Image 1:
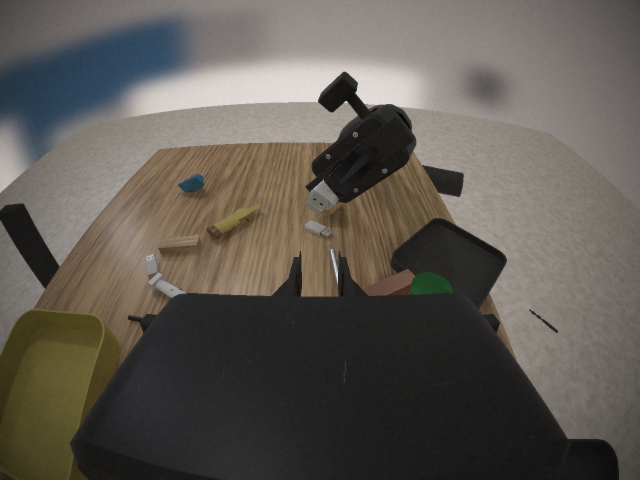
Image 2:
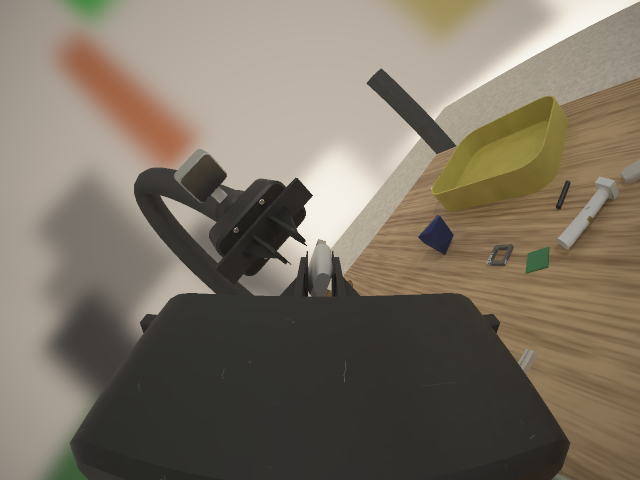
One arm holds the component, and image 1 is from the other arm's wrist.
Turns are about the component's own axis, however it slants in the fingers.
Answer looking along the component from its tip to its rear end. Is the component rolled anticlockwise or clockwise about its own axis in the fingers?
Anticlockwise
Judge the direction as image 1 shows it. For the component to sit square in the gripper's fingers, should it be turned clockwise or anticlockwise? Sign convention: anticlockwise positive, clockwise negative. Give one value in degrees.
-18.2
